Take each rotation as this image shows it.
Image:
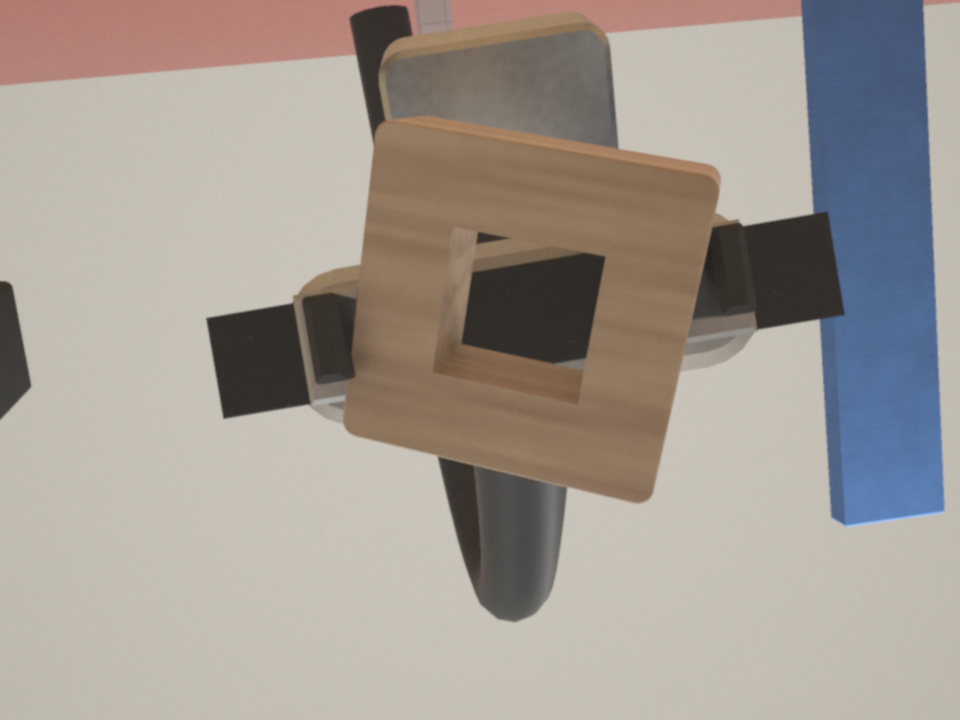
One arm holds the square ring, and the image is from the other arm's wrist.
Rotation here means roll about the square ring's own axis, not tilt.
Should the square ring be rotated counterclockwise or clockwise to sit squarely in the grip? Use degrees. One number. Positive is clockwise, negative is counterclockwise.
-19
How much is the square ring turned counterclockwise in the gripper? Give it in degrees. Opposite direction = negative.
-19
